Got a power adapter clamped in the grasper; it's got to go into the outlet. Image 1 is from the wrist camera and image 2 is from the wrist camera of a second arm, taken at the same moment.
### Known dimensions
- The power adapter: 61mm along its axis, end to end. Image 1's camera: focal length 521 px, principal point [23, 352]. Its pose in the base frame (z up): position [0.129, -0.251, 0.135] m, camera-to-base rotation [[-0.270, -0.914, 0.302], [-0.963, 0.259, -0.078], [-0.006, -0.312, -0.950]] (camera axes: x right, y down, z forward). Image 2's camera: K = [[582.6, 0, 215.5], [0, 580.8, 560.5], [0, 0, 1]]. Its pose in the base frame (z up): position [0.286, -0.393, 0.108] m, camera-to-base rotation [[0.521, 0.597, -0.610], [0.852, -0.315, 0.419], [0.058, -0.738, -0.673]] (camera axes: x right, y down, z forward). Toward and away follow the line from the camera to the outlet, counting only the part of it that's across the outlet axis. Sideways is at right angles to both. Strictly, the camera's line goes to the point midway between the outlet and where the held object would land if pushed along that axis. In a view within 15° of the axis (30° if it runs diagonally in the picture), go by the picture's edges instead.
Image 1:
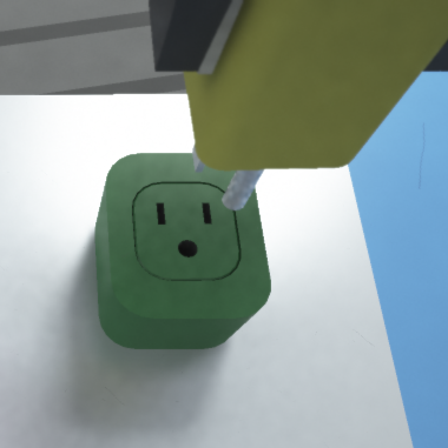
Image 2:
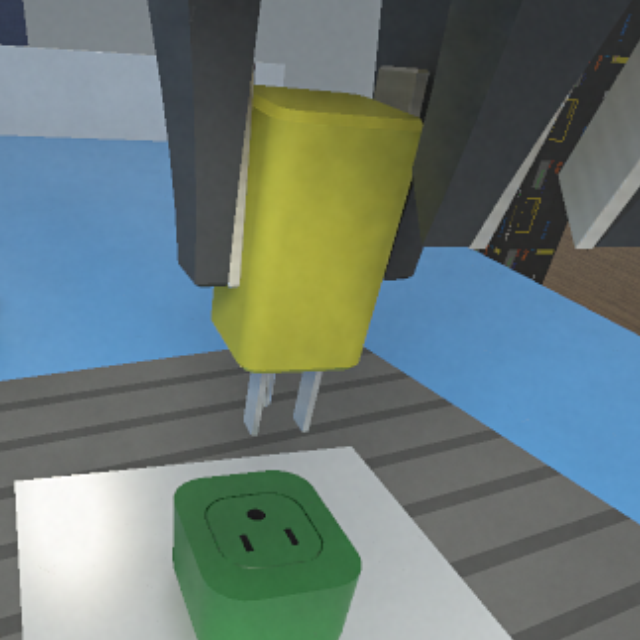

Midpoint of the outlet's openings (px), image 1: [185, 229]
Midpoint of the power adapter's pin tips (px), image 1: [229, 180]
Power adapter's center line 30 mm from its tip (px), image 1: [291, 55]
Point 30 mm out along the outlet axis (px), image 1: [225, 156]
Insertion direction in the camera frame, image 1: [0.01, 0.31, 0.95]
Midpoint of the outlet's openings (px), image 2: [262, 527]
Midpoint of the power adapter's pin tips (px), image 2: [268, 416]
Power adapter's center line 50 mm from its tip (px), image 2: [312, 176]
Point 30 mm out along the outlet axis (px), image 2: [277, 429]
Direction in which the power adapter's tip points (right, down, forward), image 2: [-0.10, 0.70, 0.71]
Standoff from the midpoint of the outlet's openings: 30 mm
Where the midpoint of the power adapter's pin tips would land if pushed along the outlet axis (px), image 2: [255, 513]
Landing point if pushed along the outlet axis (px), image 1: [187, 249]
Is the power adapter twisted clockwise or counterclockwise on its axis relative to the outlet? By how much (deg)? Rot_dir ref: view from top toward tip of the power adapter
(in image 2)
0 degrees
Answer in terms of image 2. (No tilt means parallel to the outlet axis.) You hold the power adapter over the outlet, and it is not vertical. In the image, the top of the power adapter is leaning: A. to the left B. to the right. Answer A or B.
B
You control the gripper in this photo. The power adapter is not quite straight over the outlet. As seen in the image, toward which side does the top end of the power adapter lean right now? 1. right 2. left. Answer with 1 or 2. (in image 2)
1
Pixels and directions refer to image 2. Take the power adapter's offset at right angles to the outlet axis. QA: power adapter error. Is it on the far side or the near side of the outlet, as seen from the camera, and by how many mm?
Far side, 6 mm
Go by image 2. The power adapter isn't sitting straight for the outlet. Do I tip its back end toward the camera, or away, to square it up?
Away
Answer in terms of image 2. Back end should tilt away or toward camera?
away
